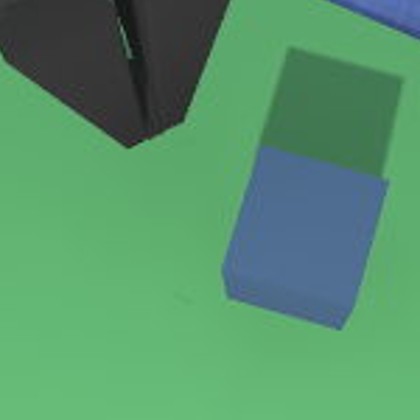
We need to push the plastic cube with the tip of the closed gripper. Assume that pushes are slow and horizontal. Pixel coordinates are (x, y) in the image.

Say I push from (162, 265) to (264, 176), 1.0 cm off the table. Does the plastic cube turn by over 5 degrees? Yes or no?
Yes
